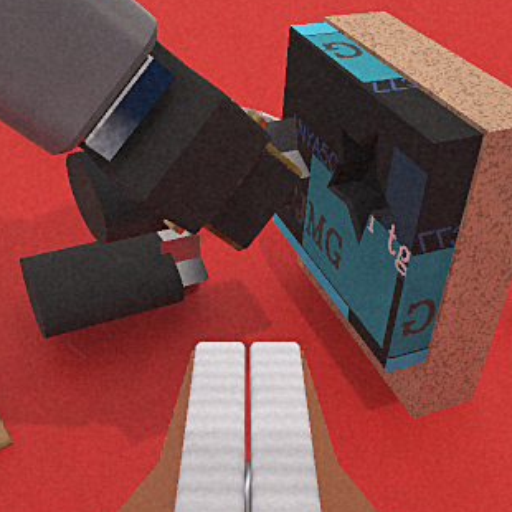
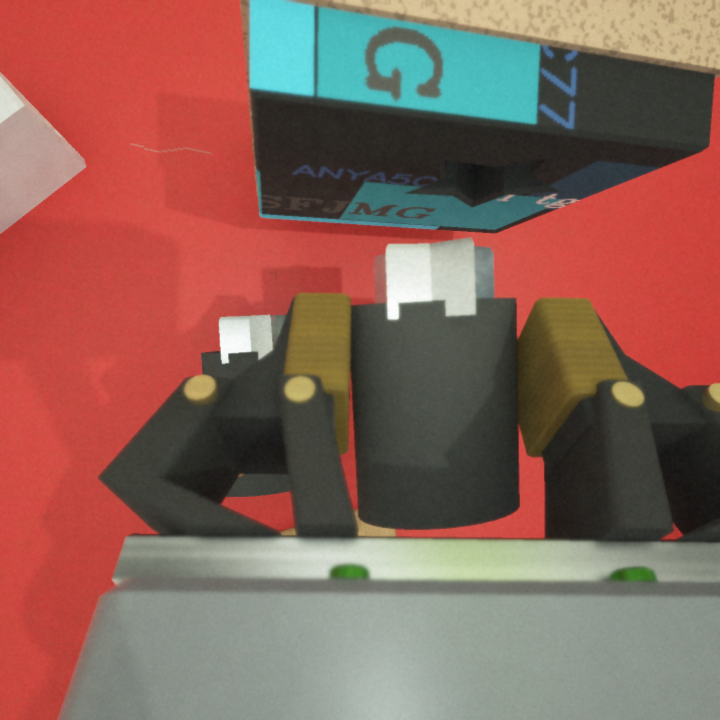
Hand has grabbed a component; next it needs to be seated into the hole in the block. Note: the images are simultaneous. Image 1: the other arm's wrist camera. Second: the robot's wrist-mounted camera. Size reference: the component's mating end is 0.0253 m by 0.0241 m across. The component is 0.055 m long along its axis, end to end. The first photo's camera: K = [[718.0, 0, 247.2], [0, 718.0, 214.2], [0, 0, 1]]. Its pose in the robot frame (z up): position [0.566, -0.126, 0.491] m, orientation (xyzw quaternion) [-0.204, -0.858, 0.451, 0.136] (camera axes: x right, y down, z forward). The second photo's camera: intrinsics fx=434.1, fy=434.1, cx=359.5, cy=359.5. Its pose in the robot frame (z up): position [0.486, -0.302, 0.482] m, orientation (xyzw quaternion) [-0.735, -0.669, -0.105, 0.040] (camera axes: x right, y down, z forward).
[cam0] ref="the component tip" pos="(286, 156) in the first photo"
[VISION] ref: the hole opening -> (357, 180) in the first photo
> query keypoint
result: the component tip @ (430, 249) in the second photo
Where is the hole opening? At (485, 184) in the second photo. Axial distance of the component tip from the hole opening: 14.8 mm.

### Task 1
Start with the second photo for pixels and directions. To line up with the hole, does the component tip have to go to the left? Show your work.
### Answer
Leading end at (430, 249), hole at (485, 184)
Gap along the axis ≈ 14.8 mm
Pushed straight in, it lands at (433, 174)
Its miss has a component of 52.4 px to the left
Scale that way ≈ 4.96 px/mm
Offset = 52.4 / 4.96 = 10.6 mm
Final answer: no
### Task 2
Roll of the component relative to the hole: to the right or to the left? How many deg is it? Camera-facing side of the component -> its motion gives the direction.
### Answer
left, 5°
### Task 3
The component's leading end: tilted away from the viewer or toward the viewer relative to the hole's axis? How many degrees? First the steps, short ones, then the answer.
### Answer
Leading end at (430, 249)
50 mm back along its center line: (438, 486)
If it were straight, that would be at (423, 488)
The difference has a component of 2.3 px away from the viewer
At about 1.7 px/mm, that's 2.3 / 1.7 = 1.4 mm
Its back end leans asin(1.4 / 50) = 2° that way, so its leading end points toward the viewer
Final answer: toward, 2°
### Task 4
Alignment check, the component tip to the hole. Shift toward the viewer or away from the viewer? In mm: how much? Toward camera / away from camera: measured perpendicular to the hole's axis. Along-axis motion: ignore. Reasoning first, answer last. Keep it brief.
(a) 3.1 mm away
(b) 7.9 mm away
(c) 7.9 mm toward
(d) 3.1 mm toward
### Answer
The second photo: leading end at (430, 249), hole at (485, 184)
The first photo: leading end at (286, 156), hole at (357, 180)
Let g be the gap along the axis, d the offset away from the second photo's camera, and s the offset to the right in the second photo
s ≈ -10.6 mm
In the second photo it looks 11.6 mm out along the axis: 0.96 g + 0.29 d + 0.02 s = 11.6
In the first photo it looks -9.8 mm across the axis (down is positive): 0.98 d + 0.19 s = -9.8
Solving: g = 14.7 mm, d = -7.9 mm
Final answer: b
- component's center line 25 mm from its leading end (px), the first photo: (200, 173)
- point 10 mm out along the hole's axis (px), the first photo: (323, 186)
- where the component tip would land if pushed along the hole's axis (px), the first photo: (335, 148)
